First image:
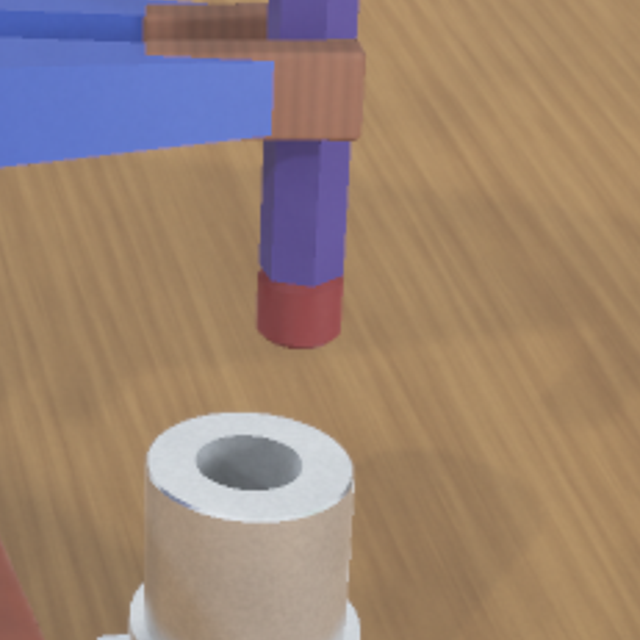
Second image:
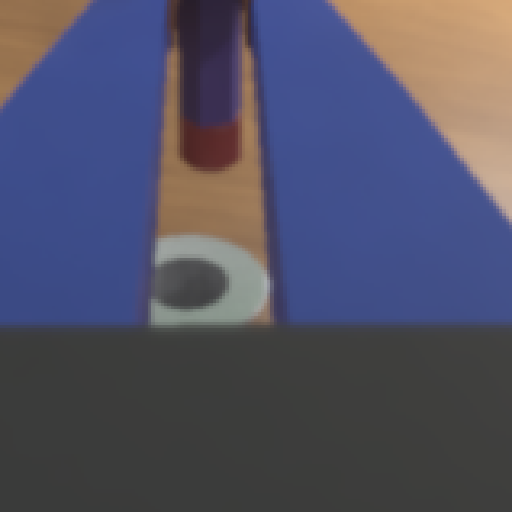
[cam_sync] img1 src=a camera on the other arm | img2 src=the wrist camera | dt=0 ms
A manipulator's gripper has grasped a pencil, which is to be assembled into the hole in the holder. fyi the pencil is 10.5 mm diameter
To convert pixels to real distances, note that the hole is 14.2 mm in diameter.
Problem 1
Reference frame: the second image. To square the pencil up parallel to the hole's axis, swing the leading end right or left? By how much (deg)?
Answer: 0 degrees

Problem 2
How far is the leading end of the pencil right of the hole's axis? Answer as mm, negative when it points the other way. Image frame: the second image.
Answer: 4.1

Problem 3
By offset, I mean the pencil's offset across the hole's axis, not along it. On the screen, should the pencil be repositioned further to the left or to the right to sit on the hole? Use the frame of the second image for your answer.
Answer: It should be repositioned further to the left.

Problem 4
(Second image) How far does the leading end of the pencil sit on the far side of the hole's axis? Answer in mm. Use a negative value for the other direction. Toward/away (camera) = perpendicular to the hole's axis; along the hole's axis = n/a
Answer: 5.2
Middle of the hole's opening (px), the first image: (248, 462)
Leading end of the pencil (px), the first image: (297, 334)
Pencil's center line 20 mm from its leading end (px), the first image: (304, 187)
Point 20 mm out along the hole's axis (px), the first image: (253, 328)
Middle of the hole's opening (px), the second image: (187, 282)
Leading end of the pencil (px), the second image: (210, 158)
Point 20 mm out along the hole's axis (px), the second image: (186, 183)
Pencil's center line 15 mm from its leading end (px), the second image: (210, 79)
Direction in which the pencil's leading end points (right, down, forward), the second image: [0.01, 0.92, 0.38]
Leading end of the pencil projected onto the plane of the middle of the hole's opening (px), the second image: (210, 263)
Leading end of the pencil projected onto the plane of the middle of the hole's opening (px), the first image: (291, 479)

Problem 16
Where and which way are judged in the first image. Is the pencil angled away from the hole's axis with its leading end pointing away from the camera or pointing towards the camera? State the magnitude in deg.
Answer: 0 degrees
